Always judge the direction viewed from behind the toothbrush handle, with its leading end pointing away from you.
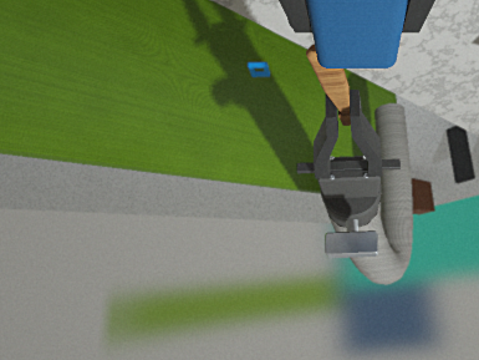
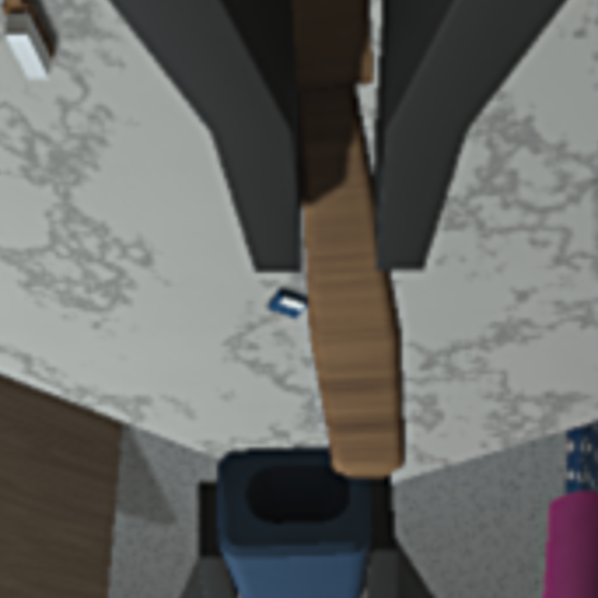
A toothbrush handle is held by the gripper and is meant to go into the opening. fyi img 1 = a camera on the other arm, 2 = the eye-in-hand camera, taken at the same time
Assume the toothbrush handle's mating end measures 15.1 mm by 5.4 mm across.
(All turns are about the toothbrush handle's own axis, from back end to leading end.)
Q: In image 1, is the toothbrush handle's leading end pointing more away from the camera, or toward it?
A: Toward
